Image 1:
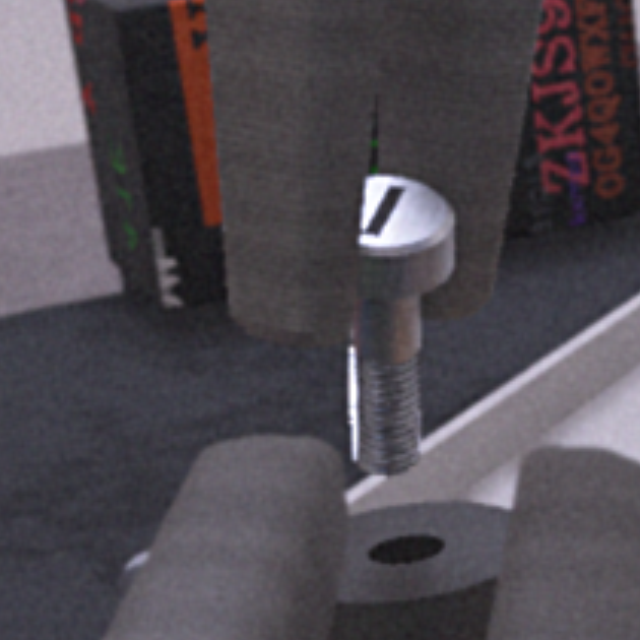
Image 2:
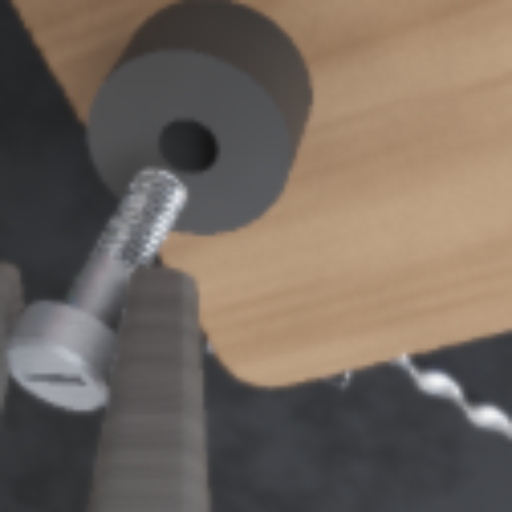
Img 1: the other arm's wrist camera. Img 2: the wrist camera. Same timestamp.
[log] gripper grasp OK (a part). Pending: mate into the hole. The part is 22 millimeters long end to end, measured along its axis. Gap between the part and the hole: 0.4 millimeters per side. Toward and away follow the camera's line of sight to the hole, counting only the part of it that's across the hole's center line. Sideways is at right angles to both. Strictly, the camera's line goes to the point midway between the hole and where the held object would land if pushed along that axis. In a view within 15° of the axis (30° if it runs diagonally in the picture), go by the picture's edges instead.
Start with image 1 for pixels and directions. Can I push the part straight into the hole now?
No. Tilt the part's back end 6° left and 20° away from the camera, pivoting on its tip. Then push it straight in.
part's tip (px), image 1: (387, 456)
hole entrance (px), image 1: (406, 549)
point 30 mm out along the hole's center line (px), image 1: (351, 158)
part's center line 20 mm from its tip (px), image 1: (384, 230)
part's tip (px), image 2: (162, 186)
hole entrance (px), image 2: (188, 146)
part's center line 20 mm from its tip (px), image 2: (62, 362)
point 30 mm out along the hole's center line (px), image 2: (95, 339)
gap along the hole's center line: 7.6 mm
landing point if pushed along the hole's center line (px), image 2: (182, 145)
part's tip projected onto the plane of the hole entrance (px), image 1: (400, 551)

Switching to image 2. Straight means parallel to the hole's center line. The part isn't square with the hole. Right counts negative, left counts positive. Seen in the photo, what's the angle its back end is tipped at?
3°

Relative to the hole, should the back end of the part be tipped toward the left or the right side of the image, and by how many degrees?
Toward the right side, 3 degrees
